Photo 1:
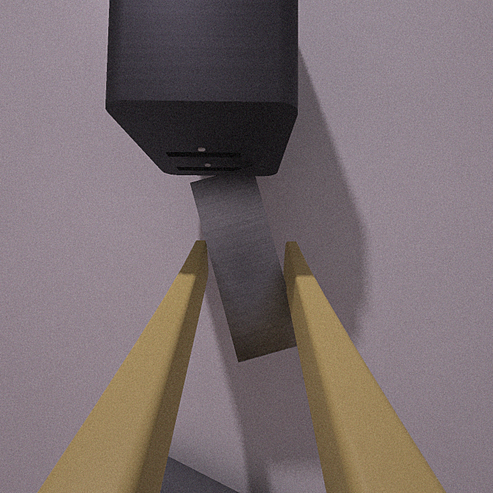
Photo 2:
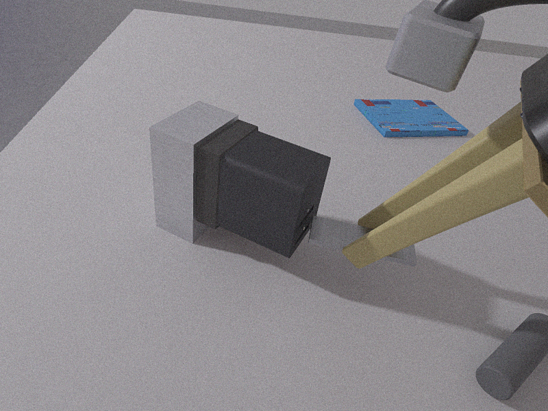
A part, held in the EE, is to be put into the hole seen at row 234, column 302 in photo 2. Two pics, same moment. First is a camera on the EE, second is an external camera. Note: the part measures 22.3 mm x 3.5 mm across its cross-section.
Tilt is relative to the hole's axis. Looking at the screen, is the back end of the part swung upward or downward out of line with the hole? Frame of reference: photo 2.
upward
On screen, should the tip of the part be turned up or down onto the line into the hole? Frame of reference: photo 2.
up
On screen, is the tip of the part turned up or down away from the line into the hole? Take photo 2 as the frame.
down
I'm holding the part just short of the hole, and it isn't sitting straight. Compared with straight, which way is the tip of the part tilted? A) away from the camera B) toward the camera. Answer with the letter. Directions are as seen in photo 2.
B
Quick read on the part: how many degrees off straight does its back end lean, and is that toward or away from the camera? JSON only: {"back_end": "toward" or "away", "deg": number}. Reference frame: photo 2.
{"back_end": "away", "deg": 12}
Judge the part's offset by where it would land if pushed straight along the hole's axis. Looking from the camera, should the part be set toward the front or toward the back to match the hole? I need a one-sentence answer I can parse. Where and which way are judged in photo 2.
It should be set toward the front.
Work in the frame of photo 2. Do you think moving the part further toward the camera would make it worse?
No
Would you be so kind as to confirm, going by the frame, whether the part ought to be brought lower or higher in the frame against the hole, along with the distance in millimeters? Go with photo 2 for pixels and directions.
Lower, 5 mm
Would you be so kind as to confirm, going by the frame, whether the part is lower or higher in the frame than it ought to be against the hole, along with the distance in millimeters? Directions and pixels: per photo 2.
Higher, 5 mm
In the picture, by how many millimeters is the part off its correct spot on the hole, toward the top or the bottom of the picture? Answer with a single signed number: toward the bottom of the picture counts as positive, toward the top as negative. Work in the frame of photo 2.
-5 mm
